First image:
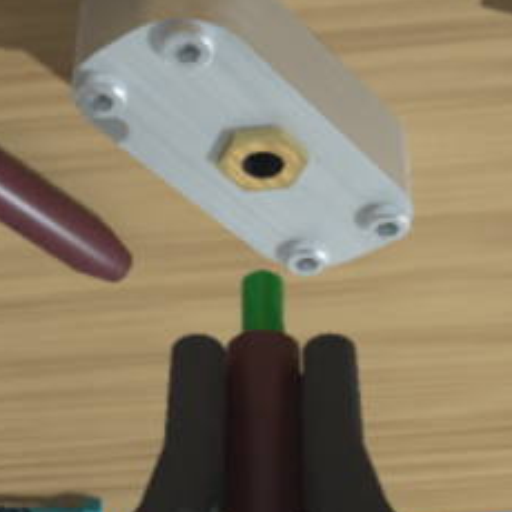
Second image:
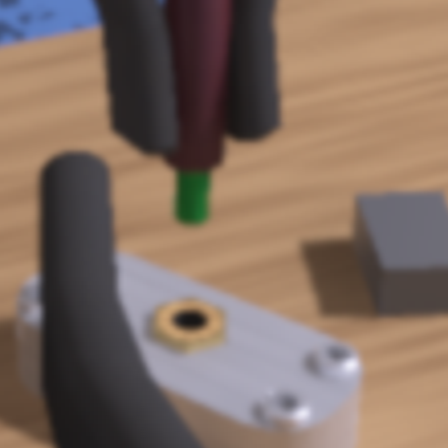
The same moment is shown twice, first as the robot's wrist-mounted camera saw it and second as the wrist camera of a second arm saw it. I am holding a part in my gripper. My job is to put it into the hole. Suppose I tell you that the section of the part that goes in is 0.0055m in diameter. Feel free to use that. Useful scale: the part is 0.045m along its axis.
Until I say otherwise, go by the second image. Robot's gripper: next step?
It's lined up and straight, so push it straight in.
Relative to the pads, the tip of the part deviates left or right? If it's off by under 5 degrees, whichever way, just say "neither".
neither
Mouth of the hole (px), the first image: (262, 165)
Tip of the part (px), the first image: (262, 278)
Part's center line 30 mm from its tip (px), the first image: (264, 486)
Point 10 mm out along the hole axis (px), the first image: (263, 222)
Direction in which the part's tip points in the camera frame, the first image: [0.00, -0.83, 0.55]
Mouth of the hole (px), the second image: (189, 320)
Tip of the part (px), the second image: (191, 220)
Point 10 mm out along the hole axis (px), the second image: (191, 268)
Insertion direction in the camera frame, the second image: [0.04, 0.87, 0.49]
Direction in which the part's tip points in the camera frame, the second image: [0.04, 0.87, 0.48]
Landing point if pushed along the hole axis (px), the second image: (189, 320)
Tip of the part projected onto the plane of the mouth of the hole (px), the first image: (261, 165)
